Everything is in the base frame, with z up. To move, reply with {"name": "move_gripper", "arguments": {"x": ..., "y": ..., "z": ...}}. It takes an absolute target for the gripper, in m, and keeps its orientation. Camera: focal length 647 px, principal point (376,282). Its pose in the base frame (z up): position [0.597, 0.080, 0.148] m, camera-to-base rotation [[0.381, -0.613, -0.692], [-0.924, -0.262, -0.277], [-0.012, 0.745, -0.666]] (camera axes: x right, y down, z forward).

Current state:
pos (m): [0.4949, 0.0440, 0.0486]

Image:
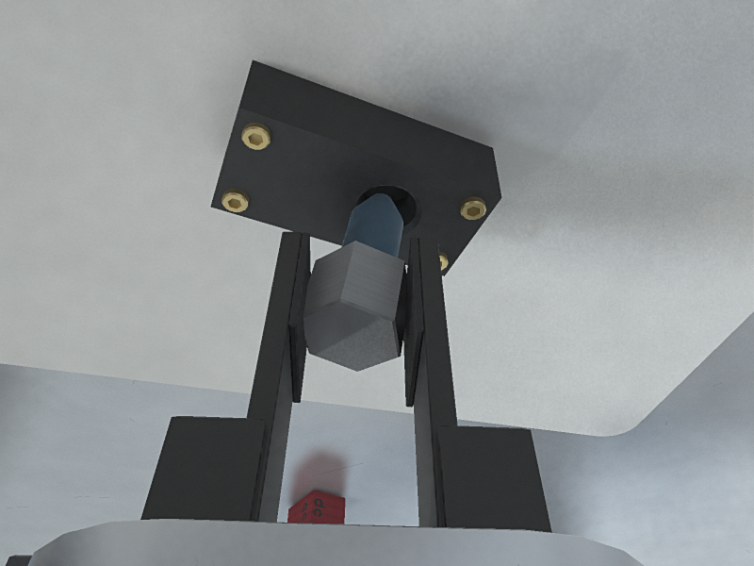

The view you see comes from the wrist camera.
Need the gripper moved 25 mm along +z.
{"name": "move_gripper", "arguments": {"x": 0.4949, "y": 0.0440, "z": 0.0736}}
